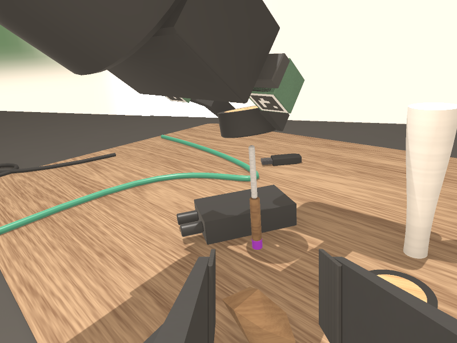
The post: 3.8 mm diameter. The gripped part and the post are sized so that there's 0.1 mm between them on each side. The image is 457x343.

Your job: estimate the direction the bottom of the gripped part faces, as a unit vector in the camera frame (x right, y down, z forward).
[0.16, 0.96, 0.22]
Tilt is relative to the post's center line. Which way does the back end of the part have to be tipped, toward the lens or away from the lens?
Toward the lens
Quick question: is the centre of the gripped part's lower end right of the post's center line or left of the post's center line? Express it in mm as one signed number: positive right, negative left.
-0.1
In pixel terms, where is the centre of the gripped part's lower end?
[250, 132]
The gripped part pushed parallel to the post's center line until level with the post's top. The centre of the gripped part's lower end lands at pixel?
[251, 145]
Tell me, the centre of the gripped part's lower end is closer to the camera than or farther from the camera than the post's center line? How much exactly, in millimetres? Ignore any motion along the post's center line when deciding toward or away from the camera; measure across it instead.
Hard to tell from this view: somewhere between 2.0 mm closer and 8.0 mm farther. I'd look again from closer, or from another side.
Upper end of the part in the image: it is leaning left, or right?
left
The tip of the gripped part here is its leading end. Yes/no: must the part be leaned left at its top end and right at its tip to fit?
no
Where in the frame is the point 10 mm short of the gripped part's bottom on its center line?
[248, 115]
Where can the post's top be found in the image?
[251, 145]
